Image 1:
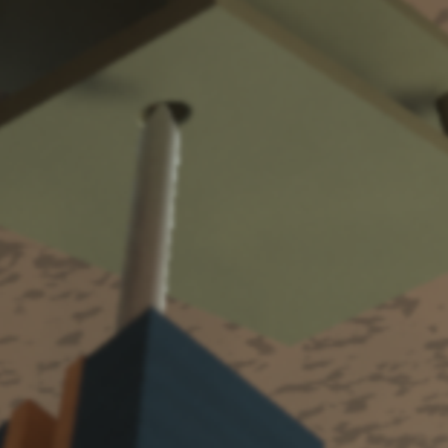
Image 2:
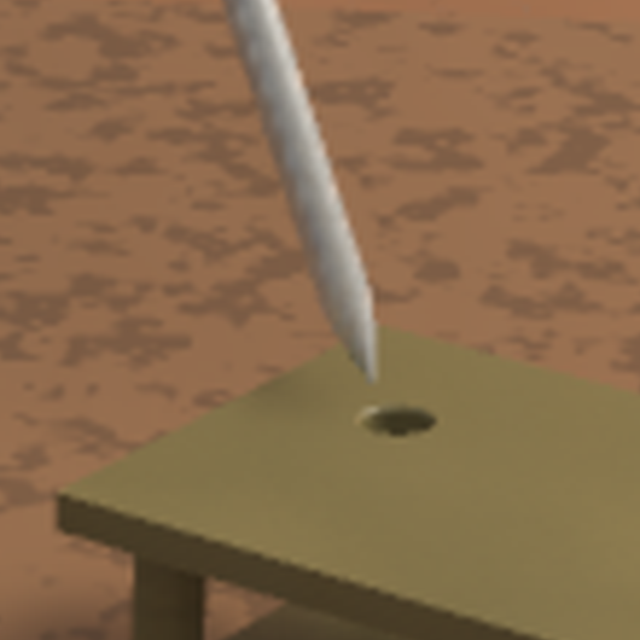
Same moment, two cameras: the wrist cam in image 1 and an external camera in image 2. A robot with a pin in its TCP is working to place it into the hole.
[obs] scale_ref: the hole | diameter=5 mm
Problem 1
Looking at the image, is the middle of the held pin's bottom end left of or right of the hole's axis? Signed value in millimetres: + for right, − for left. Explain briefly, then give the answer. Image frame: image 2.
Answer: Tip at (372, 382), hole at (396, 420)
Gap along the axis ≈ 1.2 mm
Pushed straight in, it lands at (372, 398)
Its miss has a component of 24.6 px left
Scale that way ≈ 14.14 px/mm
Offset = 24.6 / 14.14 = 1.7 mm
=> -1.7
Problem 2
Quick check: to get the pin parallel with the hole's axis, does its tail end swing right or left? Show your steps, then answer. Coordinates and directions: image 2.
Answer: Tip at (372, 382)
20 mm back along its center line: (285, 114)
If it were straight, that would be at (378, 115)
The difference has a component of 94.0 px left
At about 14.16 px/mm, that's 94.0 / 14.16 = 6.6 mm
Its tail end leans asin(6.6 / 20) = 19° that way, so its tip points right
=> Right
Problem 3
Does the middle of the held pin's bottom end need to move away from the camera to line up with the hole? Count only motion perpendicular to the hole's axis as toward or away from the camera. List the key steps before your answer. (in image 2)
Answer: Image 2: tip at (372, 382), hole at (396, 420)
Image 1: tip at (162, 104), hole at (164, 115)
Let g be the gap along the axis, d the offset away from image 2's camera, and s the offset to the right in image 2
s ≈ -1.7 mm
In image 2 it looks 2.6 mm out along the axis: 0.92 g + 0.38 d = 2.6
In image 1 it looks -1.1 mm out along the axis: 0.86 g - 0.46 d + 0.21 s = -1.1
Solving: g = 1.2 mm, d = 3.9 mm
=> No
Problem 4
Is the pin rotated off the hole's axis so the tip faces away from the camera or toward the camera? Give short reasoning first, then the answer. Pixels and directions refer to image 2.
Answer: If it were straight, the pin would be seen about 68° from end-on
It's seen about 89° from end-on
Its tail end leans 89 - 68 = 21° away from the camera, so its tip points toward the camera
=> Toward
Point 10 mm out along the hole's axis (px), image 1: (181, 205)
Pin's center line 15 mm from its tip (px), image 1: (152, 197)
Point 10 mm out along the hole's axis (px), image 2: (399, 286)
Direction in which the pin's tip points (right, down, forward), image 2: [0.31, 0.95, -0.09]
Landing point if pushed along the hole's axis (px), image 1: (160, 93)
